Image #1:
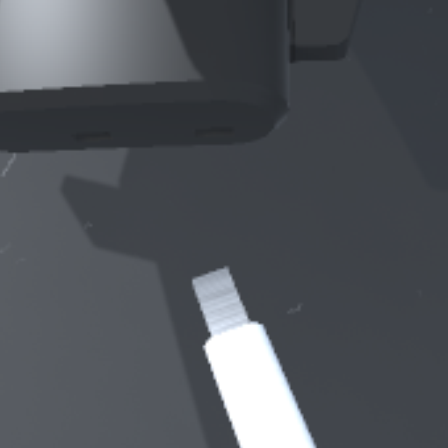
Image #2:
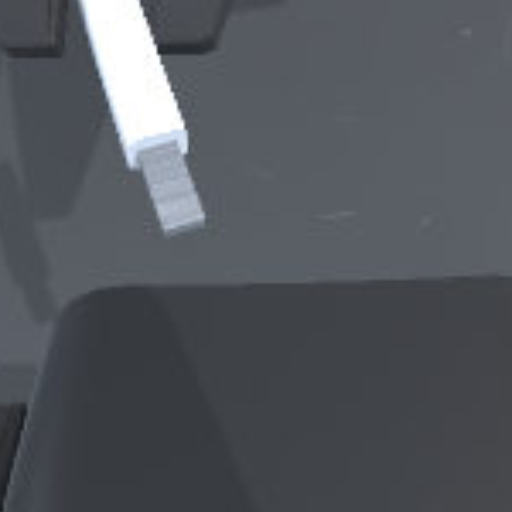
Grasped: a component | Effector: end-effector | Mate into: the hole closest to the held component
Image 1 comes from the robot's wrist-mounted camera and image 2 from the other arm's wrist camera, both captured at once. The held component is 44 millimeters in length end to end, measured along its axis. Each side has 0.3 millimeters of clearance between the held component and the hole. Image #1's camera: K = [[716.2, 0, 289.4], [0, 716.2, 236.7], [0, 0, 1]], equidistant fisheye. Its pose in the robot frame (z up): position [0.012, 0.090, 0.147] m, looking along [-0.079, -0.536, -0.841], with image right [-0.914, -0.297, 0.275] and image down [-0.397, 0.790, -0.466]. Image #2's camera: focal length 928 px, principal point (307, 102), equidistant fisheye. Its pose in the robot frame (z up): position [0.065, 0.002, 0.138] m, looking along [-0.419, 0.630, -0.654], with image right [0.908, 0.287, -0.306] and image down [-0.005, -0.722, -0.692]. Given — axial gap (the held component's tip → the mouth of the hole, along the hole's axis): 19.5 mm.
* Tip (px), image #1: (210, 277)
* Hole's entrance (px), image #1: (213, 132)
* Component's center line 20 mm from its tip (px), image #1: (263, 413)
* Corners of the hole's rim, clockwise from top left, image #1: (192, 129), (232, 127), (234, 135), (194, 136)
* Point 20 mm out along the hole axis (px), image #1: (210, 281)
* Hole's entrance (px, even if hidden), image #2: (166, 360)
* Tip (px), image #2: (185, 227)
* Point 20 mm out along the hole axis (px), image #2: (185, 224)
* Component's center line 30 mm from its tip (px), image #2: (115, 23)
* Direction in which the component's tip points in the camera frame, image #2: [0.36, 0.77, -0.52]
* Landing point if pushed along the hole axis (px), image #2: (166, 360)
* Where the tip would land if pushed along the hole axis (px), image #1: (213, 132)

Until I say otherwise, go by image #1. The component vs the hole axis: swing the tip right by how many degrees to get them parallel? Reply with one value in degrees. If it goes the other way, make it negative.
17

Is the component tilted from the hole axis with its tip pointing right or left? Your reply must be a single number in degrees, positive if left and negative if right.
17

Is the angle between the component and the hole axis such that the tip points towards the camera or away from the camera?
Away

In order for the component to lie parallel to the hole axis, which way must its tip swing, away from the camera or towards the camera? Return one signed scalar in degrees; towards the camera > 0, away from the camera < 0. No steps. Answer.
28

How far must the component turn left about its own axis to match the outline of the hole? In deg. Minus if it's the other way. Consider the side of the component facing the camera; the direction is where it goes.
-1

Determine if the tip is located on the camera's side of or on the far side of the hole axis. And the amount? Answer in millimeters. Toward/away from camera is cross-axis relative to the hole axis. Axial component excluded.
0.0 mm

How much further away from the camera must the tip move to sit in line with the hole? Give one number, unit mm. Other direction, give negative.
0.0
